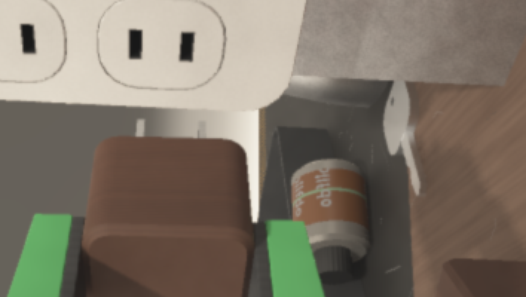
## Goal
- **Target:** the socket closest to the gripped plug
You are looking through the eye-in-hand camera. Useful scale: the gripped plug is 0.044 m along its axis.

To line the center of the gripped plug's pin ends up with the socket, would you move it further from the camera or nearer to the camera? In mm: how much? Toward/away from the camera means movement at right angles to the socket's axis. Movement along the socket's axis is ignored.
further, 1.2 mm
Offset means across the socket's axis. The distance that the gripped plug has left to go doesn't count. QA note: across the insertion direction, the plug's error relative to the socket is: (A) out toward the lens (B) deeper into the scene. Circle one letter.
A
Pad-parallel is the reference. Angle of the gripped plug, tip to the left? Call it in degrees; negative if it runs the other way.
0
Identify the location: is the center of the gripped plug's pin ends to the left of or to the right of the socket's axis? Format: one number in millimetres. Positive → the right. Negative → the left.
3.0
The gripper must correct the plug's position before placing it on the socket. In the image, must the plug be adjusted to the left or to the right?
To the left
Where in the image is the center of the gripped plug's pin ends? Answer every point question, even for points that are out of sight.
(171, 131)
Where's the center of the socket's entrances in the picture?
(161, 45)
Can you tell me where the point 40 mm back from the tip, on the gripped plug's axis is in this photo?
(167, 269)
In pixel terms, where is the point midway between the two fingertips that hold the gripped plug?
(168, 245)
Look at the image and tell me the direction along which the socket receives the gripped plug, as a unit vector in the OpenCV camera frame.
[0.04, -0.71, 0.70]
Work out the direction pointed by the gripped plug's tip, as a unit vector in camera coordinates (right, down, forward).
[0.04, -0.71, 0.70]
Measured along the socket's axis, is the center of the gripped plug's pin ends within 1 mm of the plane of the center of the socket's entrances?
no
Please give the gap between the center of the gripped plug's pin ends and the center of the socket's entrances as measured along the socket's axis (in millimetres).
36.7 mm
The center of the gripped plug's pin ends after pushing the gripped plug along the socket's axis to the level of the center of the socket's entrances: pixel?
(173, 41)
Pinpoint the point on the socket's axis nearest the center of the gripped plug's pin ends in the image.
(156, 135)
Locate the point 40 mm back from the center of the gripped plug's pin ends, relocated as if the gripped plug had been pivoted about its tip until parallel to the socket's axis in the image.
(167, 269)
